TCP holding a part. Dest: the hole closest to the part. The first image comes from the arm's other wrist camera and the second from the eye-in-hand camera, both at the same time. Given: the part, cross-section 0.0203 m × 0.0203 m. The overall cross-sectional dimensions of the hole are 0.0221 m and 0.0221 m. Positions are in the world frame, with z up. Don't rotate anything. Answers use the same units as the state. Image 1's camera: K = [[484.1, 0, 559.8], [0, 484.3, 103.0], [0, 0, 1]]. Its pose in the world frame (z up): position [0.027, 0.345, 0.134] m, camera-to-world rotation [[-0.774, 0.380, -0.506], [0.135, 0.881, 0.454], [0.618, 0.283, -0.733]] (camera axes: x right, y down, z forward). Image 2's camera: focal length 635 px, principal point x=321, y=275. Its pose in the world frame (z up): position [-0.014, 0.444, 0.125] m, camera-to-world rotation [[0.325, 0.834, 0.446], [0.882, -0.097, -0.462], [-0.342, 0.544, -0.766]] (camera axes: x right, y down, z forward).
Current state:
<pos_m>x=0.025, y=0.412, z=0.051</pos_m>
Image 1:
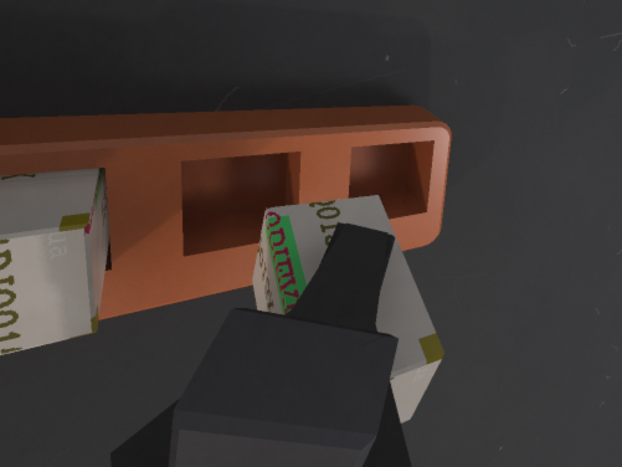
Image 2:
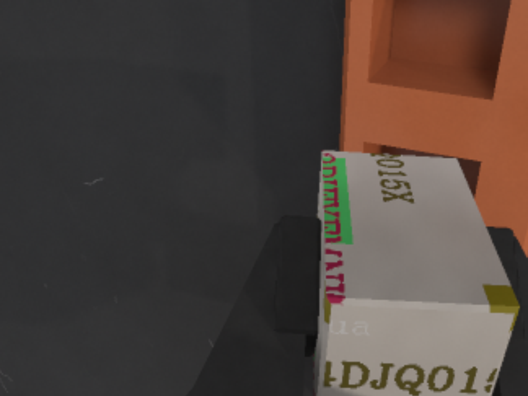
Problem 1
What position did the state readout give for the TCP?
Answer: x=0.025, y=0.412, z=0.051

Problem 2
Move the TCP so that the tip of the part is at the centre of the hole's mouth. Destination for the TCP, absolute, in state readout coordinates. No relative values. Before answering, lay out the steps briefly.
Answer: Now at x=0.025, y=0.412, z=0.051
Move by x=0.010, y=-0.002, z=-0.022
x: 0.025 + 0.010 = 0.035
y: 0.412 - 0.002 = 0.410
z: 0.051 - 0.022 = 0.029
=> x=0.035, y=0.410, z=0.029

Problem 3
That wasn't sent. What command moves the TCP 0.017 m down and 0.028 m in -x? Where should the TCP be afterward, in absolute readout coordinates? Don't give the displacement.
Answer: x=-0.003, y=0.412, z=0.034
